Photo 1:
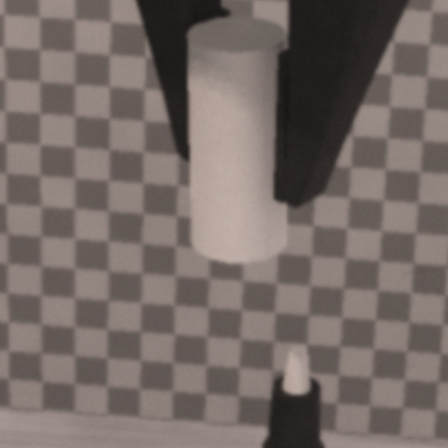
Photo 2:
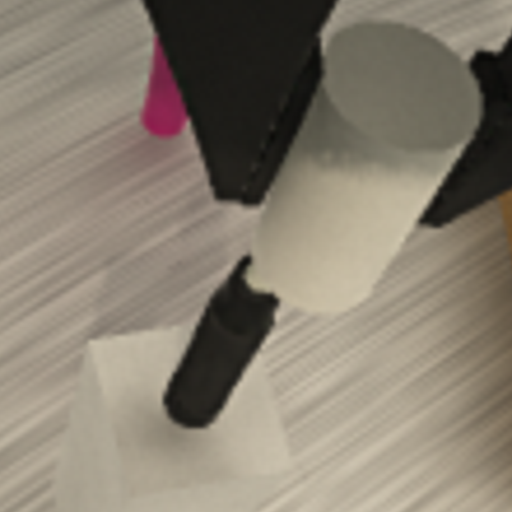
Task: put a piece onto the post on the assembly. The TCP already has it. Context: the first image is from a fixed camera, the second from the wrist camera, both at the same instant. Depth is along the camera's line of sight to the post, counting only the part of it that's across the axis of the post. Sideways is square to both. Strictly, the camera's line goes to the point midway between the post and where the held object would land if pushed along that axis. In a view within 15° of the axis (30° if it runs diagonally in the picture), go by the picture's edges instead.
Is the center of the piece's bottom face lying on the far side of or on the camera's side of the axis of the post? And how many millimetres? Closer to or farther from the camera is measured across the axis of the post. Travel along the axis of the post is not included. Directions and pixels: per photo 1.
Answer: 7.2 mm to the camera's side

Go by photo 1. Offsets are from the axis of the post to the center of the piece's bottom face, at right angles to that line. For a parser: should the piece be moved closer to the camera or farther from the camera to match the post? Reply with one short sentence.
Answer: It should be moved farther from the camera.

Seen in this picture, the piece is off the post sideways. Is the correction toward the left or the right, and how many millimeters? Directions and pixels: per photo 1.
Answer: Toward the right, 8.6 mm

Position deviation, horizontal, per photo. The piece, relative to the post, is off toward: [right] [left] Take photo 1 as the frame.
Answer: Left
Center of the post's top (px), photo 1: (298, 348)
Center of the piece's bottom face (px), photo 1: (239, 242)
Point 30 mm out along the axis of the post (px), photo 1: (308, 154)
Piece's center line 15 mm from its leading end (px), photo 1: (238, 138)
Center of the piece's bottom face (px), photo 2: (314, 257)
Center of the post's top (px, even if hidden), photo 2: (273, 254)
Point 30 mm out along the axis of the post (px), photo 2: (351, 113)
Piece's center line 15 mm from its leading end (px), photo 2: (354, 179)
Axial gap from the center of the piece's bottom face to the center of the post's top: 20.2 mm
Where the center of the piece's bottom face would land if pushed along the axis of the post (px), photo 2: (263, 338)
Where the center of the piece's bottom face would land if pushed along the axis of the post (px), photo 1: (234, 373)

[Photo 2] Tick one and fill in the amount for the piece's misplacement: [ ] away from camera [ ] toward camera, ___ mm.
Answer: Toward camera, 10.5 mm

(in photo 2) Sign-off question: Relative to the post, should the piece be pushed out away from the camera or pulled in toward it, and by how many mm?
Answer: Out away from the camera, 10.5 mm
